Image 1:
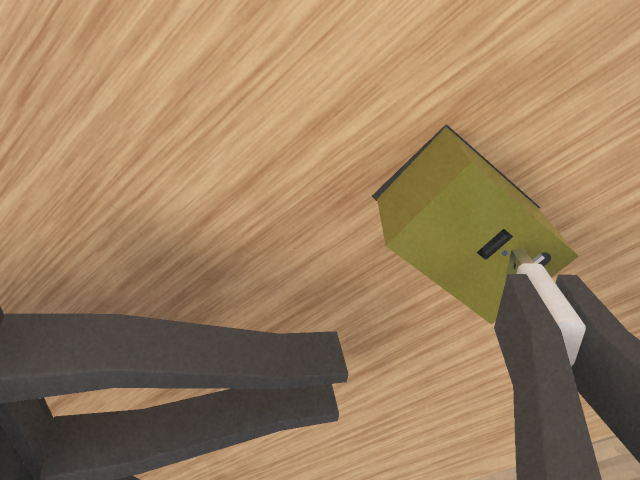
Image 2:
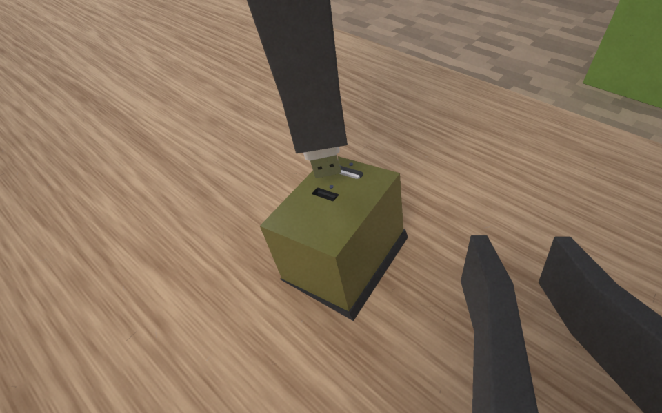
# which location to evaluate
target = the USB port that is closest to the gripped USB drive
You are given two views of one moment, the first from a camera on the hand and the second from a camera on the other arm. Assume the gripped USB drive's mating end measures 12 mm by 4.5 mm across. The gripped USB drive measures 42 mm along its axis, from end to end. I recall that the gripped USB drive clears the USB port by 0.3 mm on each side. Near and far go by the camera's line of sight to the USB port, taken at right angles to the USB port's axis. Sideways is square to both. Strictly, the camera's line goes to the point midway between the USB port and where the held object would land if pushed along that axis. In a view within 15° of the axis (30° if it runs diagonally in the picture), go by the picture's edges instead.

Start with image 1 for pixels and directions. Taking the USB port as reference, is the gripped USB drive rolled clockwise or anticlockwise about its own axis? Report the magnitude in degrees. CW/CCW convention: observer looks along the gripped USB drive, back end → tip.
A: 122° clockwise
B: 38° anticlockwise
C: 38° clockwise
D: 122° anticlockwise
B
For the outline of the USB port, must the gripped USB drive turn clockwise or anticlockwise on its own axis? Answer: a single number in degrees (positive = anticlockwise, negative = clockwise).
-38
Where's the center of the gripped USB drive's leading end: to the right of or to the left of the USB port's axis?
Right
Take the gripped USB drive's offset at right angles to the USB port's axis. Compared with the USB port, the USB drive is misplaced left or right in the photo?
Right
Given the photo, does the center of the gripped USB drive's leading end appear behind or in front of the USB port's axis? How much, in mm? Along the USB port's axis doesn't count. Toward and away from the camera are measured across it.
5.5 mm behind
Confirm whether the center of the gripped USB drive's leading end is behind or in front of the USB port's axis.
Behind
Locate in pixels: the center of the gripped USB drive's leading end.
[514, 264]
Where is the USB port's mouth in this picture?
[494, 244]
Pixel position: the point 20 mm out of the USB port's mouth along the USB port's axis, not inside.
[513, 276]
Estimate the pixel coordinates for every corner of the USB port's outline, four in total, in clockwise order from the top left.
[476, 252], [503, 228], [513, 236], [485, 260]
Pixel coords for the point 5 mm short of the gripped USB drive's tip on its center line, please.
[519, 272]
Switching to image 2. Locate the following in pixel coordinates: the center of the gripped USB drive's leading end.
[328, 173]
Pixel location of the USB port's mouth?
[325, 194]
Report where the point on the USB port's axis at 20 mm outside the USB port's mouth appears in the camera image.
[316, 160]
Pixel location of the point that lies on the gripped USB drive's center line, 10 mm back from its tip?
[323, 156]
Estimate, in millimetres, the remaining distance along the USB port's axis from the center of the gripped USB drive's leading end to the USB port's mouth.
7.9 mm
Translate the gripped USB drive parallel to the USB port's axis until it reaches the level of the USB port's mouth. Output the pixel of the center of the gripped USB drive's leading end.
[330, 185]
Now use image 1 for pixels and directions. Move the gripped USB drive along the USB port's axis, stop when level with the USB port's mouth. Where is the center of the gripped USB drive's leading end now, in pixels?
[507, 252]
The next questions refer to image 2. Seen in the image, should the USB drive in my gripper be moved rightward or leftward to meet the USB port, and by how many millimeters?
Leftward, 3.5 mm
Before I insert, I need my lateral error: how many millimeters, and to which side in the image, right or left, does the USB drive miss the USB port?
3.5 mm, right
